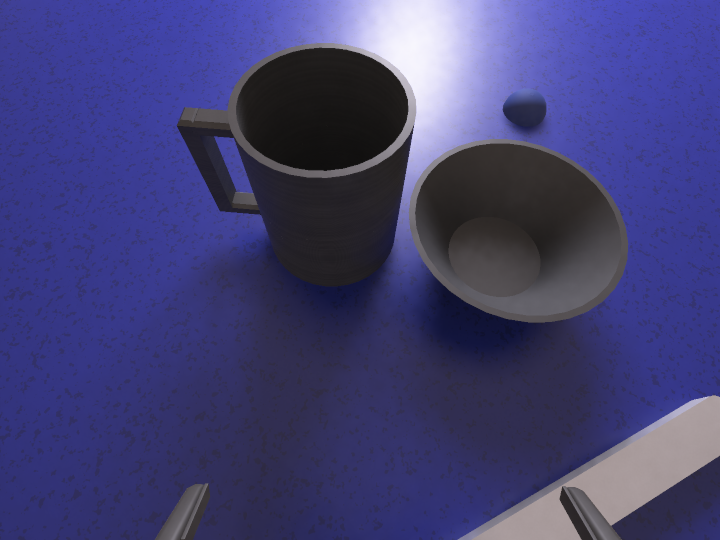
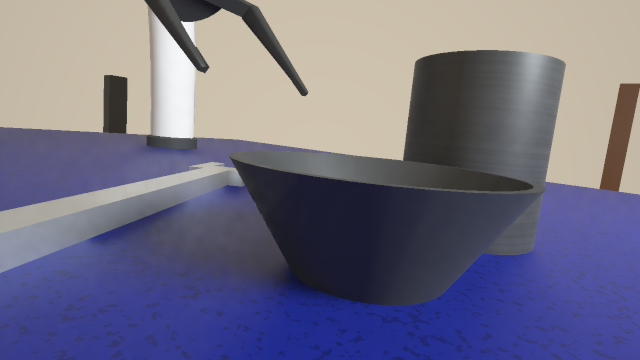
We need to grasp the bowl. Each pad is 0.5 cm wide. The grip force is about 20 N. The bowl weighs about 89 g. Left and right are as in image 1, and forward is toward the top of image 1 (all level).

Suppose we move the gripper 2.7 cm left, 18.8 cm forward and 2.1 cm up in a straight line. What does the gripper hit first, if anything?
Nothing
